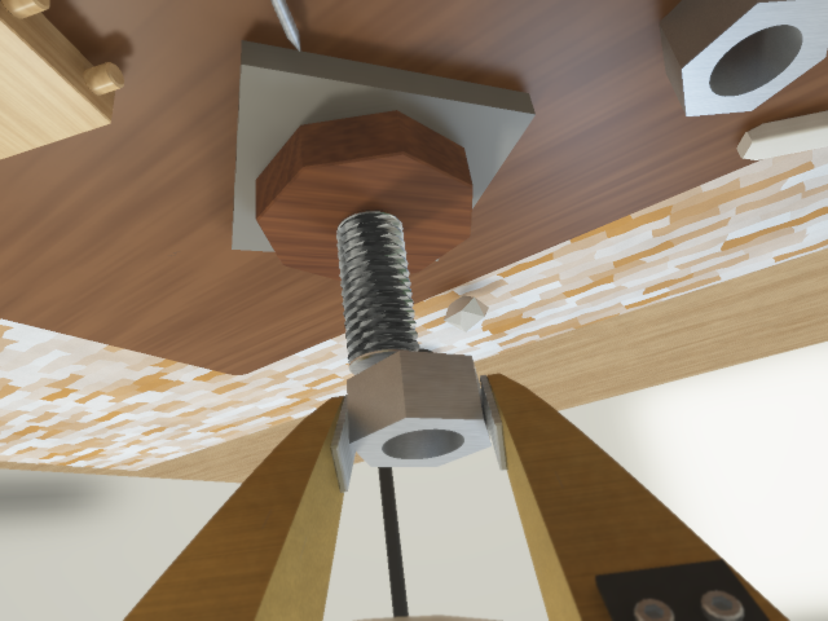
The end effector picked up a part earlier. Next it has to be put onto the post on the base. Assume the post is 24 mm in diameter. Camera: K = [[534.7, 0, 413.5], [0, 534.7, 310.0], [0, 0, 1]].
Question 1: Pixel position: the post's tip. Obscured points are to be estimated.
(385, 367)
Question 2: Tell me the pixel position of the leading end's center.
(416, 382)
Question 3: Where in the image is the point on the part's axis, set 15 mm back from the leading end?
(421, 427)
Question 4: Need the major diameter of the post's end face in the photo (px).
69
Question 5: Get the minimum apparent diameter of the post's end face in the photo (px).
23
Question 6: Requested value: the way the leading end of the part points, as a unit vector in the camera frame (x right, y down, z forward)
[-0.10, -0.82, 0.56]
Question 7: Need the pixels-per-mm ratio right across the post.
3.2
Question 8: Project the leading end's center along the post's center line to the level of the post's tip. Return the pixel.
(413, 365)
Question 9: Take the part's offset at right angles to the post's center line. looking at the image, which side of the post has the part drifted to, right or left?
right
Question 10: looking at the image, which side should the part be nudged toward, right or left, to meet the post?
left
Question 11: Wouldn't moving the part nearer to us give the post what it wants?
Yes
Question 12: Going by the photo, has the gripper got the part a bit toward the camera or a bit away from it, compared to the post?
A bit away from the camera, 2 mm.
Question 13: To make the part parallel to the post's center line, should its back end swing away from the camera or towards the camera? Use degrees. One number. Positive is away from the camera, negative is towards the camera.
8
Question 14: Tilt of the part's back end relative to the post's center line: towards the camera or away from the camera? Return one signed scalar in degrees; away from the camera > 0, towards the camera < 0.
-8
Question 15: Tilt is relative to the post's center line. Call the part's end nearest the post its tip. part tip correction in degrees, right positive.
-2
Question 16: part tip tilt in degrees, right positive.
2
